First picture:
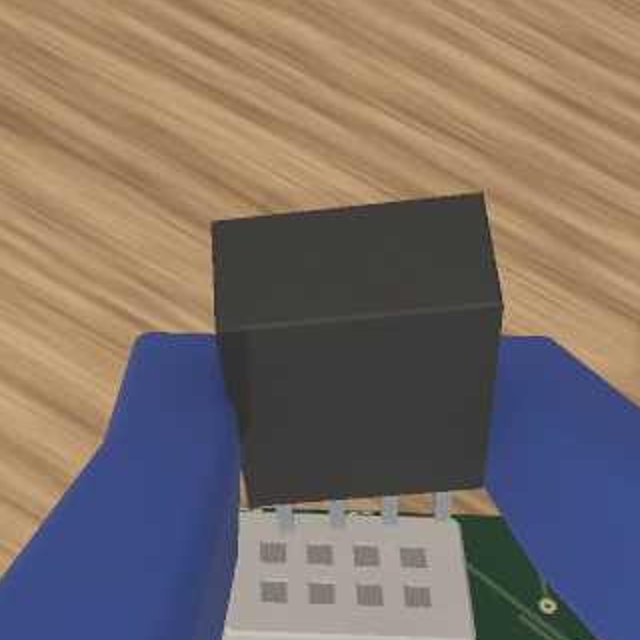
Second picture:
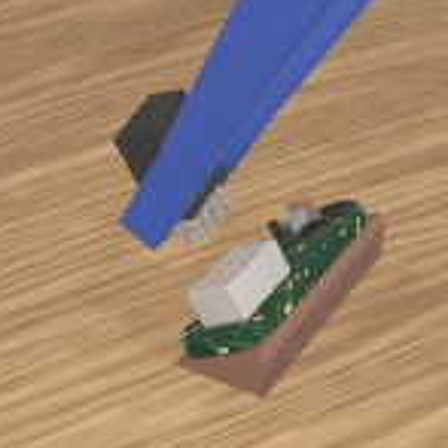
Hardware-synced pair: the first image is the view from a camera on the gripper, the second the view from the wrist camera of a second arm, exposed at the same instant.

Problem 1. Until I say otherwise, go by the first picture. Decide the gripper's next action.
Swing the held plug's rear end 7 deg right and 10 deg away from the camera, pivoting on its tip. Then guide it straight in.
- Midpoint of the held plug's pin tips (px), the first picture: (361, 497)
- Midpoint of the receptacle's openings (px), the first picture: (345, 572)
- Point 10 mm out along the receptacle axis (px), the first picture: (357, 517)
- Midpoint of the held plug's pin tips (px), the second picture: (208, 226)
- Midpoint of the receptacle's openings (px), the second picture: (230, 265)
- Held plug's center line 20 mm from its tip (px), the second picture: (177, 167)
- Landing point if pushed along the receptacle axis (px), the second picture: (229, 265)
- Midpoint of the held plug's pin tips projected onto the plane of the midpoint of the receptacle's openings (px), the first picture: (346, 570)
